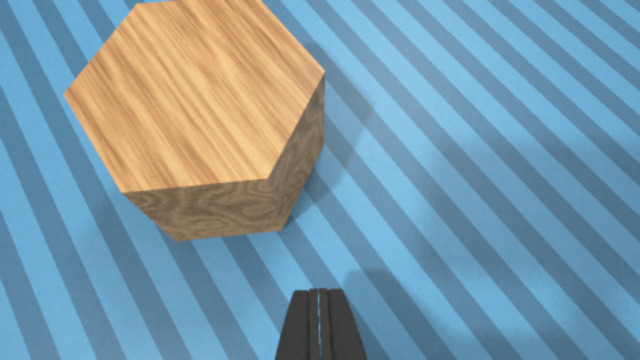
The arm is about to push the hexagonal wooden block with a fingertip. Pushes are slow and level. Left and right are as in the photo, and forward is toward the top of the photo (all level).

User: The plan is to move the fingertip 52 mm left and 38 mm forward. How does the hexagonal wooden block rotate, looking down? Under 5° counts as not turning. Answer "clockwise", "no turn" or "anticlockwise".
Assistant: clockwise
